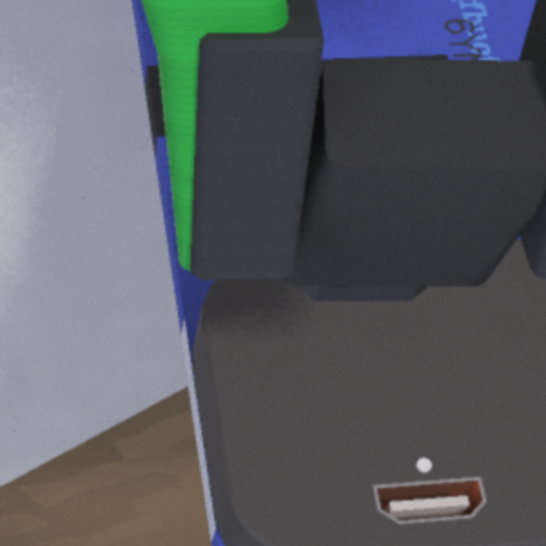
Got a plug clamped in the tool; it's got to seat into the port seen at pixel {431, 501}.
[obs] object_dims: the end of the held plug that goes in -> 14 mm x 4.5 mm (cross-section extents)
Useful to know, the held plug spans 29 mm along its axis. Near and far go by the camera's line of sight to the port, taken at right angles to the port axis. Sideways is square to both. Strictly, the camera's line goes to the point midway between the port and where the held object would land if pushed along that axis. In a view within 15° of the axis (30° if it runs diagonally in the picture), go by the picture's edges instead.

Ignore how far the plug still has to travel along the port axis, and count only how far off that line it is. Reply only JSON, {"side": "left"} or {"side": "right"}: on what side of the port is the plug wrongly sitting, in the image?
{"side": "left"}
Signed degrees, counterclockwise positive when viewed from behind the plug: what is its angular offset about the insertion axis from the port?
-6
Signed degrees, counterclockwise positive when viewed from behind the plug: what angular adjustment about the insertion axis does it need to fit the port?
+6
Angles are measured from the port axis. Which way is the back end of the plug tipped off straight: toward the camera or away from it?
The back end is tipped toward the camera.
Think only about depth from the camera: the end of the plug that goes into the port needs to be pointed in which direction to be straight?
Toward the camera
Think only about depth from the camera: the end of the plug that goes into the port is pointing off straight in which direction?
Away from the camera
